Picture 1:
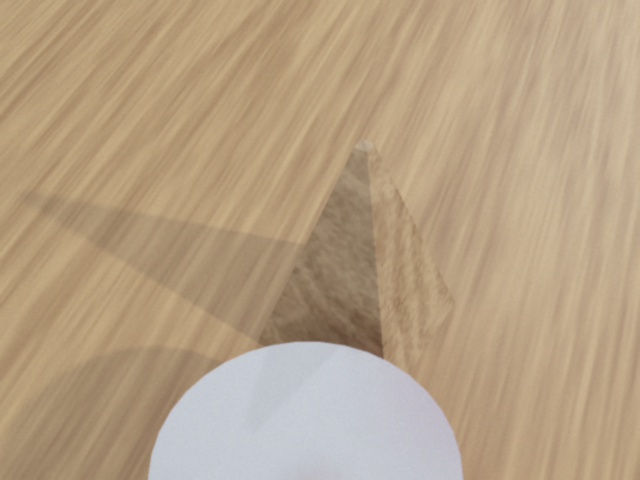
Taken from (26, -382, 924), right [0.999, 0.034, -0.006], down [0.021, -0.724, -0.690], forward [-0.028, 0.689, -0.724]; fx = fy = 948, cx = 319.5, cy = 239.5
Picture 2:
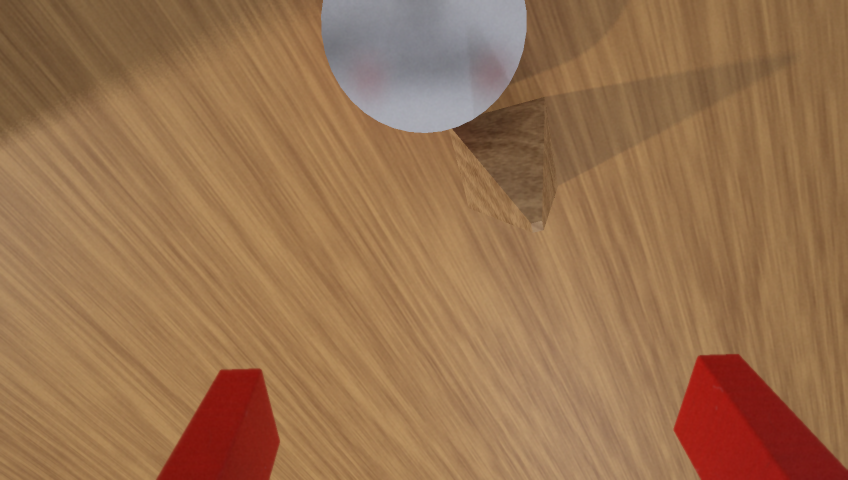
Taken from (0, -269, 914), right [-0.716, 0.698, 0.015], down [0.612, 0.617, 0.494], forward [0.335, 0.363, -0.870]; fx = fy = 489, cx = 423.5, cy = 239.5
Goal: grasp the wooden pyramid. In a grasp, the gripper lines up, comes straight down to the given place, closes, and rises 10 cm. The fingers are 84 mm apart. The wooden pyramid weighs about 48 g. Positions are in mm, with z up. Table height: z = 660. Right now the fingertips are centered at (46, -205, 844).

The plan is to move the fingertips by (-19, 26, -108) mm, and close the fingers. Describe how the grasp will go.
It's held firmly, and lifts cleanly.

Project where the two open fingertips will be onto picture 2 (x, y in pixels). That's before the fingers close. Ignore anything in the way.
(421, 203) and (631, 197)

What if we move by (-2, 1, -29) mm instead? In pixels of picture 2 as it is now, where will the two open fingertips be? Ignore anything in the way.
(307, 315) and (636, 305)

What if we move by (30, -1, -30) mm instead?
(229, 372) and (532, 362)
